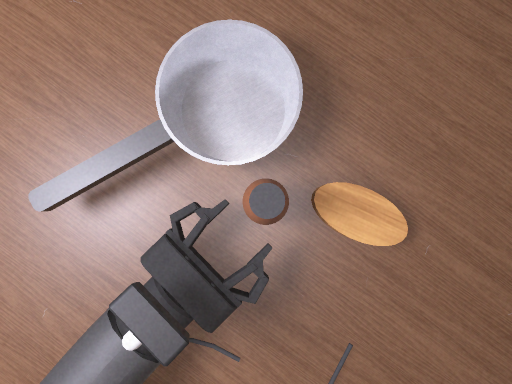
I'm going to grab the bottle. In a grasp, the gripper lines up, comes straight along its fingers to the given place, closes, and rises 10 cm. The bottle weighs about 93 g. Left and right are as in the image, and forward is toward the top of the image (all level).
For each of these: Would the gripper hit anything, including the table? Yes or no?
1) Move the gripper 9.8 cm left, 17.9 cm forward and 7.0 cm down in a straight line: Yes
